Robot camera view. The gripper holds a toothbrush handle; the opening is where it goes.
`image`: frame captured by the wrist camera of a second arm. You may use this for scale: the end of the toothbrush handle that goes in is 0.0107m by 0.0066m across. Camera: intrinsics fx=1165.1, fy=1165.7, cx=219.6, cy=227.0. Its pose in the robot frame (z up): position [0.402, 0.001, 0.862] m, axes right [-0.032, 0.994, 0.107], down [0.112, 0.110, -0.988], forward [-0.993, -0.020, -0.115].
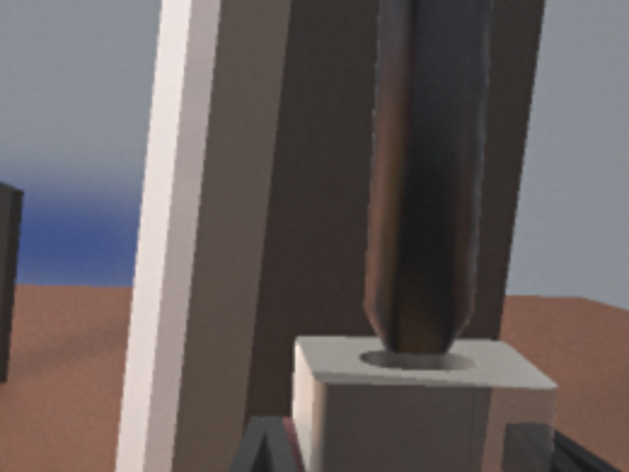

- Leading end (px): (416, 349)
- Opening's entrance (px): (417, 360)
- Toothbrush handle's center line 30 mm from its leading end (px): (433, 42)
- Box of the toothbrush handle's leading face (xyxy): [383, 344, 448, 354]
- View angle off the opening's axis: 76°
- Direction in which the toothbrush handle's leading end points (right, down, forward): [-0.03, 0.99, 0.13]
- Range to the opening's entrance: 13.0 cm
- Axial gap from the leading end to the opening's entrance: 3.9 mm
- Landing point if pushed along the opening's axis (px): (413, 388)
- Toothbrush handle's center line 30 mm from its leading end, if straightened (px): (433, 42)
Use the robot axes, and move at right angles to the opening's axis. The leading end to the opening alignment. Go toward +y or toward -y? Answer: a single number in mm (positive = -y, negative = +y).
-1.9
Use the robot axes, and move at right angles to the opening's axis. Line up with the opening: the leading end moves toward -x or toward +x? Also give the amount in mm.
-x, 11.7 mm
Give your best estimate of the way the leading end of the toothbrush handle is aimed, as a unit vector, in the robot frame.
[-0.02, 0.07, -1.00]
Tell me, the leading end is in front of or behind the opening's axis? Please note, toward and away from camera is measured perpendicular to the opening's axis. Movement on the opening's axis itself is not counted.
In front
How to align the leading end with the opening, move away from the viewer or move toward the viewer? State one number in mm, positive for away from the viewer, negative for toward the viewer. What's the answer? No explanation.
+11.9
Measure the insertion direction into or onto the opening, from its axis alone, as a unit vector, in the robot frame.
[-0.02, 0.07, -1.00]
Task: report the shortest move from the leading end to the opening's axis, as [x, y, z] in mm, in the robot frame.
[-11.7, 1.9, 0.4]
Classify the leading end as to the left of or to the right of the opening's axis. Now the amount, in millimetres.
Left, 0.2 mm
